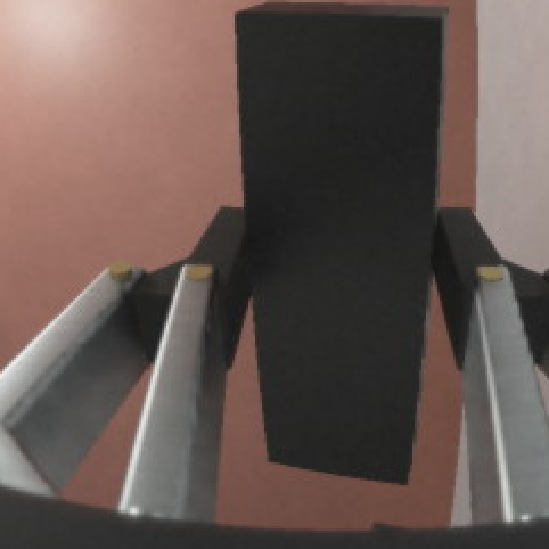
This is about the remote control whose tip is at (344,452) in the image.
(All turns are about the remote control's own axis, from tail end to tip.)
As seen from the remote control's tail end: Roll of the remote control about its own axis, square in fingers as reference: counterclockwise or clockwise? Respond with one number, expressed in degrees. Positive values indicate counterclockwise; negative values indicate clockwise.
-12
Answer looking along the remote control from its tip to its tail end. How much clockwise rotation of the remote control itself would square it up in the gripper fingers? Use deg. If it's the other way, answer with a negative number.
12
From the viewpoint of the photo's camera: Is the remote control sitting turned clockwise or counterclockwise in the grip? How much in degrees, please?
12° clockwise
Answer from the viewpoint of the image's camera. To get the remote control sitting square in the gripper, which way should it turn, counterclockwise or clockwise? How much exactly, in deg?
12° counterclockwise
